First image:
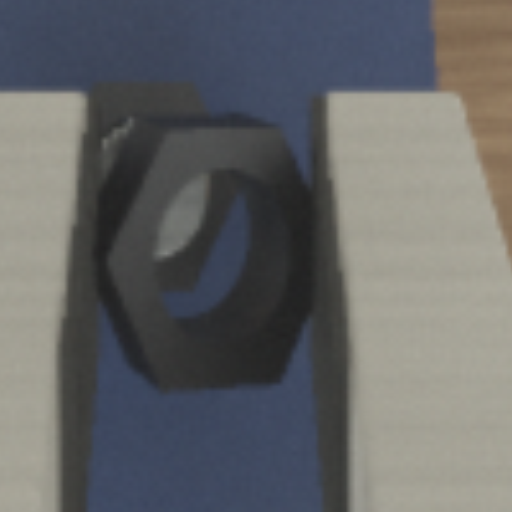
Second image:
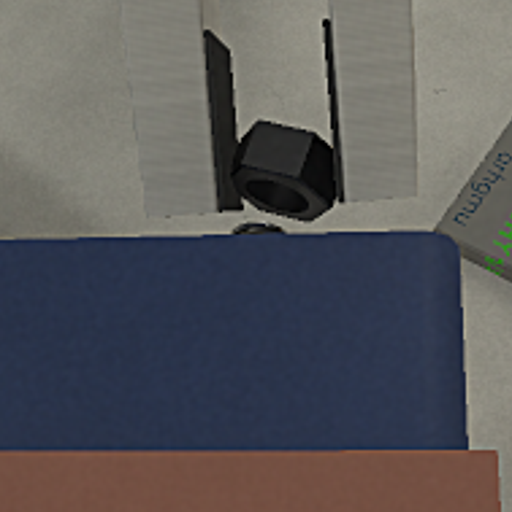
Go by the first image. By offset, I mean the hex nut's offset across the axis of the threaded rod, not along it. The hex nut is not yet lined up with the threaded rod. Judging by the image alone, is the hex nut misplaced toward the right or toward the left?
Toward the right

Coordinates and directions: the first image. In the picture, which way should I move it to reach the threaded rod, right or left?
left

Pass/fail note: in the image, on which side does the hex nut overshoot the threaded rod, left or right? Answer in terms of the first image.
Right

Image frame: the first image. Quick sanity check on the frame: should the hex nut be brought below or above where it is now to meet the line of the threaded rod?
Above

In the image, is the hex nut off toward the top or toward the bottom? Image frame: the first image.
Bottom

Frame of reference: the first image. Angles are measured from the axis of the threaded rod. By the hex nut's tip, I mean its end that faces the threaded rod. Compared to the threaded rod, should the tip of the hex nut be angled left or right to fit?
Right.

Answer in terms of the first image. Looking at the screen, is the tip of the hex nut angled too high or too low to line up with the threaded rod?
Too high
